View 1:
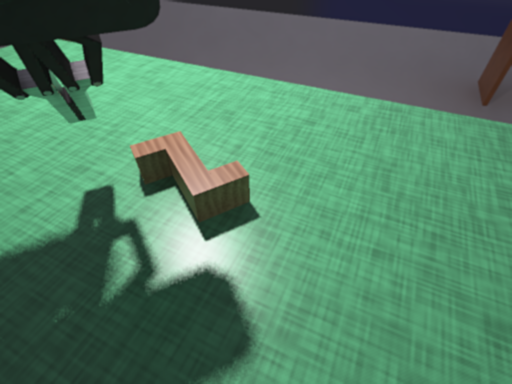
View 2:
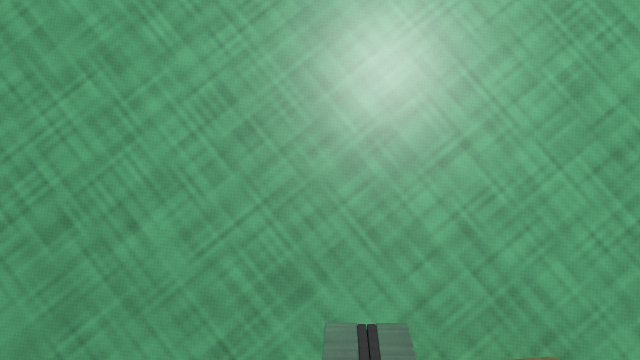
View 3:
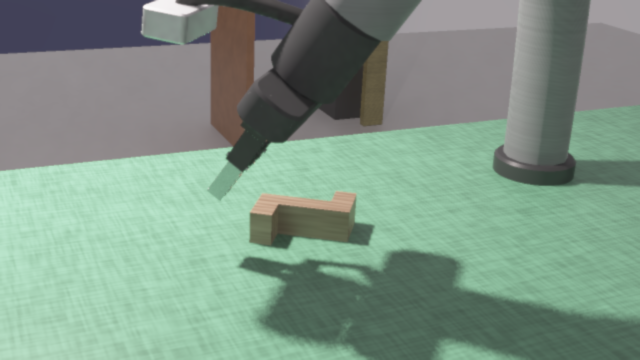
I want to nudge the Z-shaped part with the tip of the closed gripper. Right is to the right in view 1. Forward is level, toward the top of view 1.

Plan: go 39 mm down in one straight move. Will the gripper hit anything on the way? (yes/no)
no
